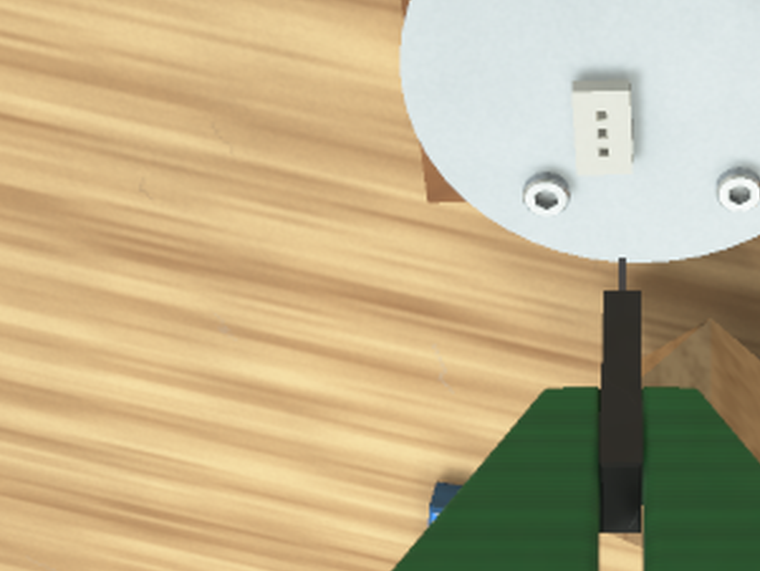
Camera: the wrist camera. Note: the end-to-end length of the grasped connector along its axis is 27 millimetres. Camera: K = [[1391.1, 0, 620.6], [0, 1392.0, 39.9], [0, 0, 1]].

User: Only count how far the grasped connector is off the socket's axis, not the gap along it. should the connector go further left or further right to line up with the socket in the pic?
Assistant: further left

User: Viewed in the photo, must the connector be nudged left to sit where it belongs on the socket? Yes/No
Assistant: Yes

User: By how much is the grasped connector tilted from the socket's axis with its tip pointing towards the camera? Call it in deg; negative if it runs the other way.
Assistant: 1

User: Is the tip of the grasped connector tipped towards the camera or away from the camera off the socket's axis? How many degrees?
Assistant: 1 deg towards

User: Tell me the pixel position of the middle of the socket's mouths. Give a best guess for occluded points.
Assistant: (602,133)

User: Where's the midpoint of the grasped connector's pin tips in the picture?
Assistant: (622,280)

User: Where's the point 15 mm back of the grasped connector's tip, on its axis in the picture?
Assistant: (621,391)

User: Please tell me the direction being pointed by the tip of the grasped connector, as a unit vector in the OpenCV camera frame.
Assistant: [0.01, -0.52, 0.85]

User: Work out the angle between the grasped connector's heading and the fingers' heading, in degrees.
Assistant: 8

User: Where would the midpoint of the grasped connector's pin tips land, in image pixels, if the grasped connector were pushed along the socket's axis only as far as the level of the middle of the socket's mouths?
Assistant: (623,135)
